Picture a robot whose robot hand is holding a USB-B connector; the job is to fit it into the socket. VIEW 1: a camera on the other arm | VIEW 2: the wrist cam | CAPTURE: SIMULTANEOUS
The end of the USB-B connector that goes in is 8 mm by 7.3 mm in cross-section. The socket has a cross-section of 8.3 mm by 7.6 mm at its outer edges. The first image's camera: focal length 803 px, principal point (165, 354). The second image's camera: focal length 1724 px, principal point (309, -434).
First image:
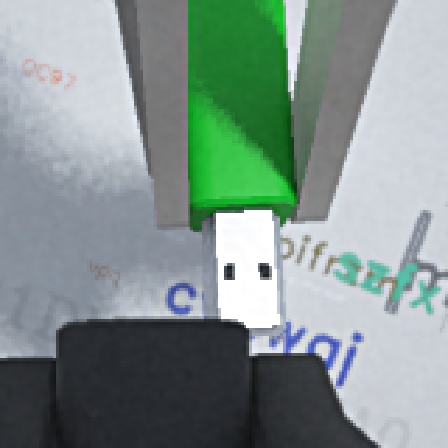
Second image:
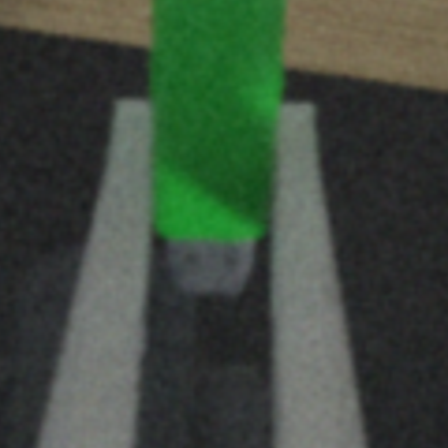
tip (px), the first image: (246, 333)
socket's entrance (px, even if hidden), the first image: (157, 331)
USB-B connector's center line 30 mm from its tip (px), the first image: (231, 53)
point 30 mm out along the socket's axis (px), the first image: (152, 20)
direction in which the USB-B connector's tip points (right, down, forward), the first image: [0.05, 0.99, -0.10]
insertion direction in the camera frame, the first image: [0.02, 1.00, -0.07]
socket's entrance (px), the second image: (109, 334)
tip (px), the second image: (209, 259)
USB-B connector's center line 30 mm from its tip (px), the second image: (216, 58)
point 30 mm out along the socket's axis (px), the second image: (113, 144)
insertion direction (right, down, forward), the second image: [-0.08, 0.79, 0.61]
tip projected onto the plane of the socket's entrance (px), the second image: (209, 261)
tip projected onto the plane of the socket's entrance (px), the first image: (246, 336)
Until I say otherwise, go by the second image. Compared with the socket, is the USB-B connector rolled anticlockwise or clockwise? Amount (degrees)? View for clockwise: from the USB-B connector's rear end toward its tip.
clockwise, 1°
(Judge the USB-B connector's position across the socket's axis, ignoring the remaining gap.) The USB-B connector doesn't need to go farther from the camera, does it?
No, it doesn't.
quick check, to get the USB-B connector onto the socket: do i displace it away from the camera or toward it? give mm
toward the camera, 7.5 mm
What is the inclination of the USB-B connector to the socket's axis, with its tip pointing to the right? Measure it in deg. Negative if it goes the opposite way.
2
